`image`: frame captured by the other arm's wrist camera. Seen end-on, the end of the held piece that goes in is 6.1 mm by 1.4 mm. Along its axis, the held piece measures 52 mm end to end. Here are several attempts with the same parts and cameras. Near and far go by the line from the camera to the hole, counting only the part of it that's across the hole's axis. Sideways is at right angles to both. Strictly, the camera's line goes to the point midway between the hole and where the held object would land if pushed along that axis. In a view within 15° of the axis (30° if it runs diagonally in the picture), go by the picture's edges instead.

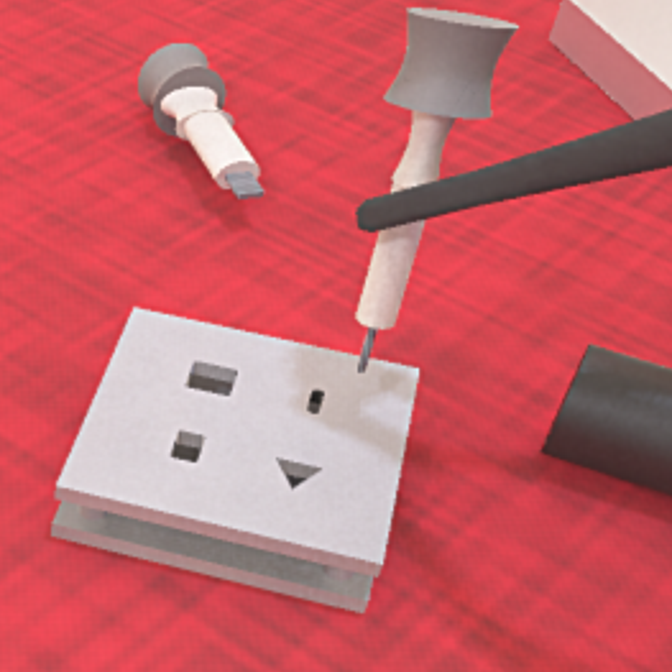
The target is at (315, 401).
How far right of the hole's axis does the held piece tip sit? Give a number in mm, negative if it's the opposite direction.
5.7

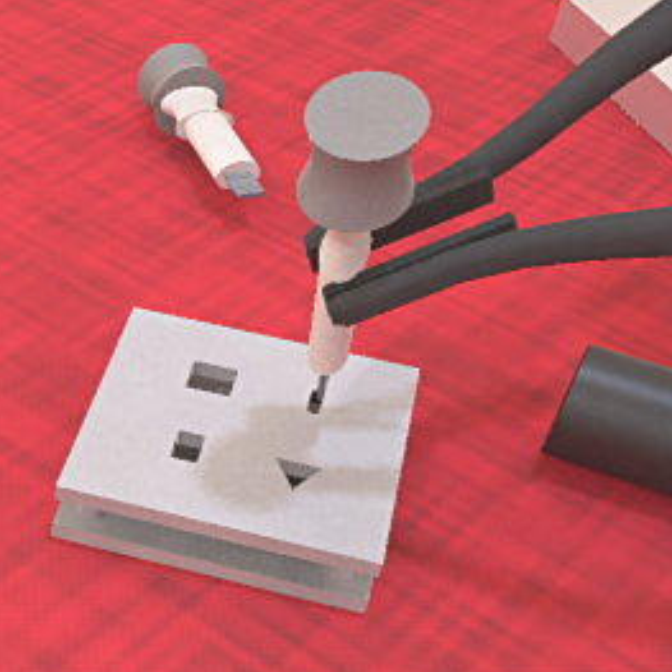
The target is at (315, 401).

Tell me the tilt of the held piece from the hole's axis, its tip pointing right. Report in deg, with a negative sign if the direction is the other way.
5

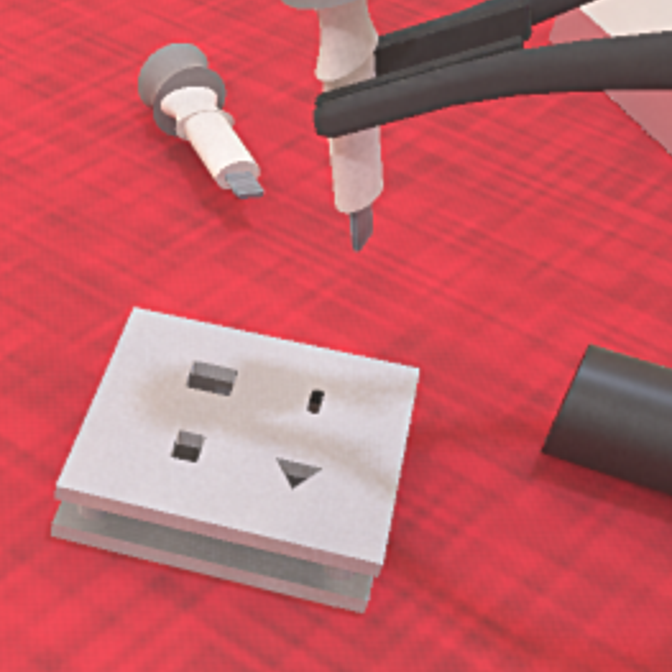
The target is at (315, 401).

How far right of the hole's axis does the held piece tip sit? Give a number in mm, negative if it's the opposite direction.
0.2

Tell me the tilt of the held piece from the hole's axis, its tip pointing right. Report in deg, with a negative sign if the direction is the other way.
18

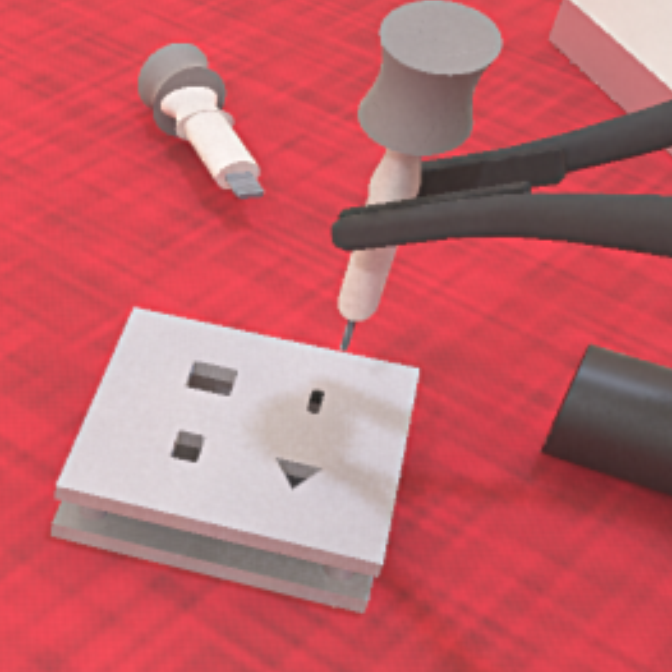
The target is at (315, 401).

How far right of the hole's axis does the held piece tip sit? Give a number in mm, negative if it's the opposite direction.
2.0

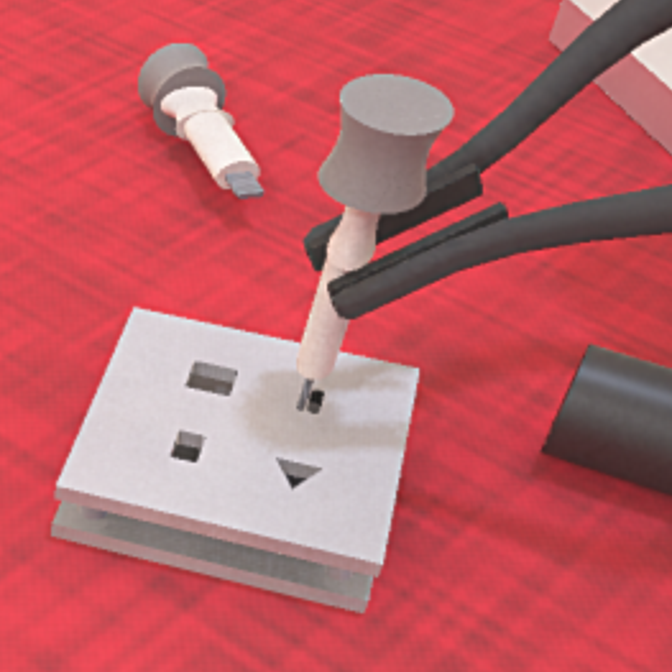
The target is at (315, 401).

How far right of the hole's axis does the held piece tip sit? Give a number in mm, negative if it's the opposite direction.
-2.0

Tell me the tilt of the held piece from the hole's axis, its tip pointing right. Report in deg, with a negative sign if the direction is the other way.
-1

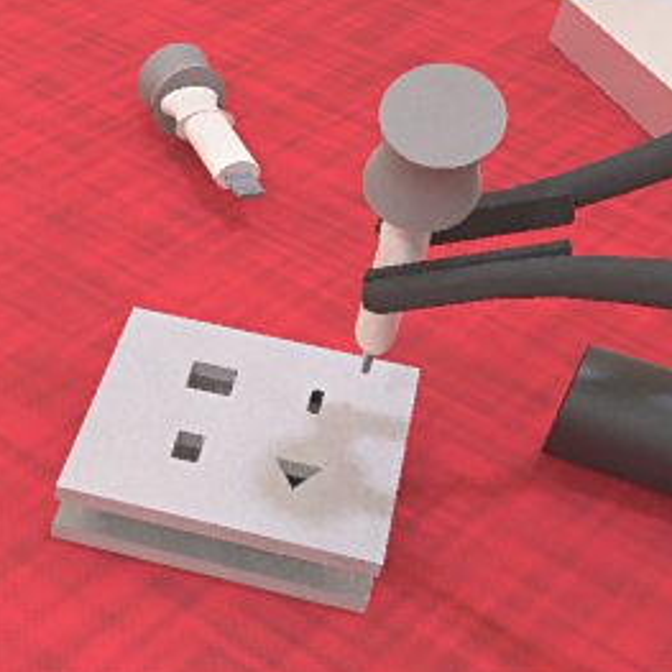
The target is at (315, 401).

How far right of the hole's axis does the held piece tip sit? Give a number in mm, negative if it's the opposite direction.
6.0

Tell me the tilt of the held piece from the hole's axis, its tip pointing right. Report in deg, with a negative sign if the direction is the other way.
1

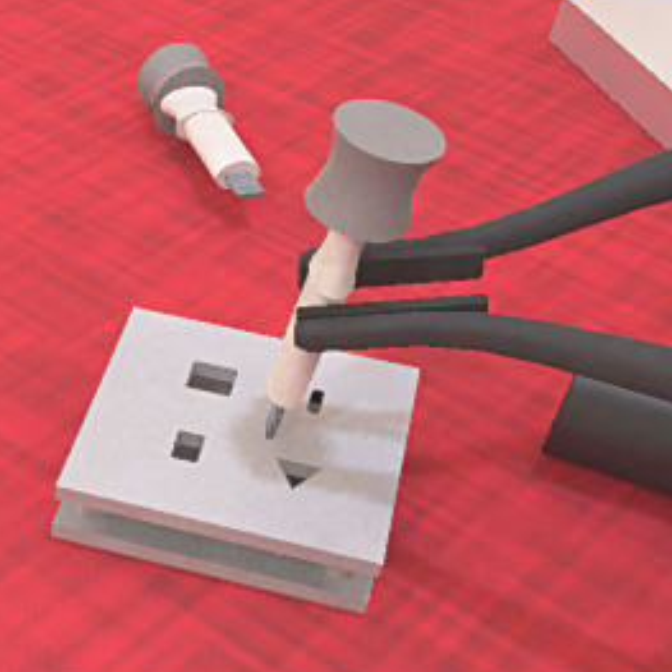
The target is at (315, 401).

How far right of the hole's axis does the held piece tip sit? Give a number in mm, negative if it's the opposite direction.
-6.2

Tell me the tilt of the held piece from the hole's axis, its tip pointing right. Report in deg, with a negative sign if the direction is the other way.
-6

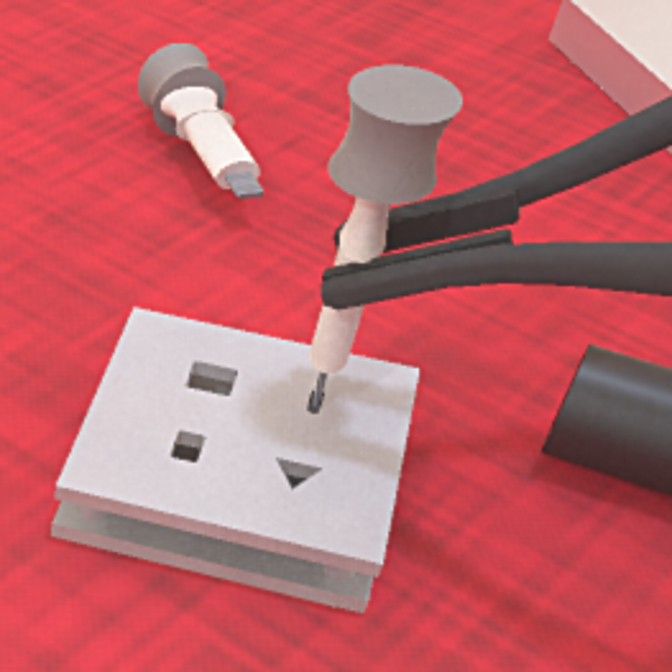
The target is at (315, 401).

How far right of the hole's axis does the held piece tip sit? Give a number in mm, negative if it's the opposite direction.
0.0

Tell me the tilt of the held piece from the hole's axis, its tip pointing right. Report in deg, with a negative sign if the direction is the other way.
0
